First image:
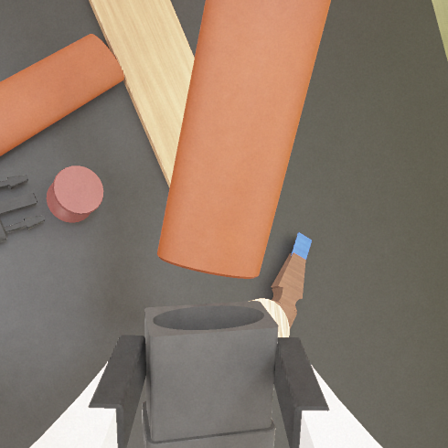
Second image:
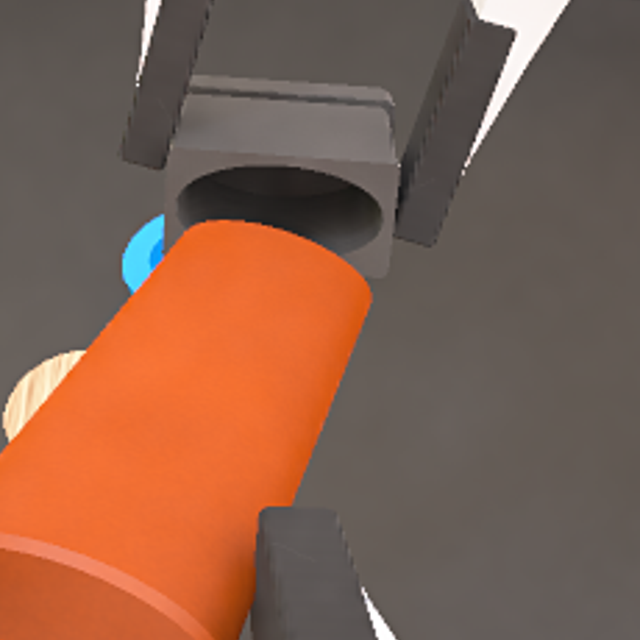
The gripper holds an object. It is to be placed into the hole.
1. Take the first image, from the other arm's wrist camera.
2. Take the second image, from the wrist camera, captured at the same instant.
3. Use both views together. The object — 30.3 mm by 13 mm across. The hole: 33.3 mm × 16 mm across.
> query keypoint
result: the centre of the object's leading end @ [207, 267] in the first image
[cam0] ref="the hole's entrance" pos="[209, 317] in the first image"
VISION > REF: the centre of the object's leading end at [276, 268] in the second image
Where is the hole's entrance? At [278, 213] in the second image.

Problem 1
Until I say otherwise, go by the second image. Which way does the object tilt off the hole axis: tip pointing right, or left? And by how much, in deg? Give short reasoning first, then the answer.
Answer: Tip at [276, 268]
50 mm back along its center line: [196, 401]
If it were straight, that would be at [272, 419]
The difference has a component of 76.9 px left
At about 8.31 px/mm, that's 76.9 / 8.31 = 9.3 mm
Its back end leans asin(9.3 / 50) = 11° that way, so its tip points right
Final answer: right, 11°
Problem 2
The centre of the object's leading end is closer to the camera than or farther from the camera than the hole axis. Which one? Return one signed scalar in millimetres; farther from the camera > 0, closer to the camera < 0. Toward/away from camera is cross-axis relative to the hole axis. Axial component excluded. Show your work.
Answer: The second image: tip at [276, 268], hole at [278, 213]
The first image: tip at [207, 267], hole at [209, 317]
Let g be the gap along the axis, d the offset away from the second image's camera, and s the offset to the right in the second image
s ≈ -0.2 mm
In the second image it looks 8.3 mm out along the axis: 0.33 g + 0.94 d = 8.3
In the first image it looks 14.4 mm out along the axis: 0.9 g + 0.41 d - 0.12 s = 14.4
Solving: g = 14.2 mm, d = 3.8 mm
Final answer: 3.8
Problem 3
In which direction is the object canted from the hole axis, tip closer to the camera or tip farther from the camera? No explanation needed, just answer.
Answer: farther
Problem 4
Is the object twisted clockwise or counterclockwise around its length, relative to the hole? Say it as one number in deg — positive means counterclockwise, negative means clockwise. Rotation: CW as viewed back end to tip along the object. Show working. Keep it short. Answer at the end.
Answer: Across its tip, its midline runs from [191, 239] to [363, 298]
Matched to the hole, that would run from [188, 255] to [366, 281]
So it's rolled about 11° clockwise
Final answer: -11
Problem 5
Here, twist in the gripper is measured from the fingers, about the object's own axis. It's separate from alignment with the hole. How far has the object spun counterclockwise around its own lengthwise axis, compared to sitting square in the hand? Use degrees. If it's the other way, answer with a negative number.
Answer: -11
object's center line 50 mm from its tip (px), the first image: [248, 88]
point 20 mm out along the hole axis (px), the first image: [211, 252]
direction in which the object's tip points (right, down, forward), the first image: [-0.21, 0.93, 0.30]
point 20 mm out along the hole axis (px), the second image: [277, 258]
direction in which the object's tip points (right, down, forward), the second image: [0.27, -0.33, 0.90]
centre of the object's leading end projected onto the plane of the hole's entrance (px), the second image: [277, 236]
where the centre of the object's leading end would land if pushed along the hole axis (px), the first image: [206, 311]
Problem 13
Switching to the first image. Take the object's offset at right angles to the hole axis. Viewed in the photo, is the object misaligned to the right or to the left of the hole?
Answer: Left
